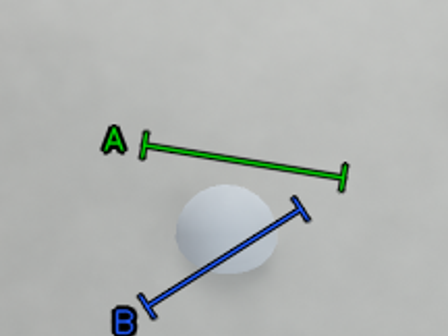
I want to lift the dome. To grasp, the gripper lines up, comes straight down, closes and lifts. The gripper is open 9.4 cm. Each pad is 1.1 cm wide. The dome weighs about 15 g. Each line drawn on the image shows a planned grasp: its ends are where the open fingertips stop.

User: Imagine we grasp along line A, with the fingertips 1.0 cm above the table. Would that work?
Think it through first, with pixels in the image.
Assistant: Open fingertips: [144, 145] and [343, 177]
Way in: clear.
Between the pads: nothing. They close 1.2 cm to the side of it.
Answer: No
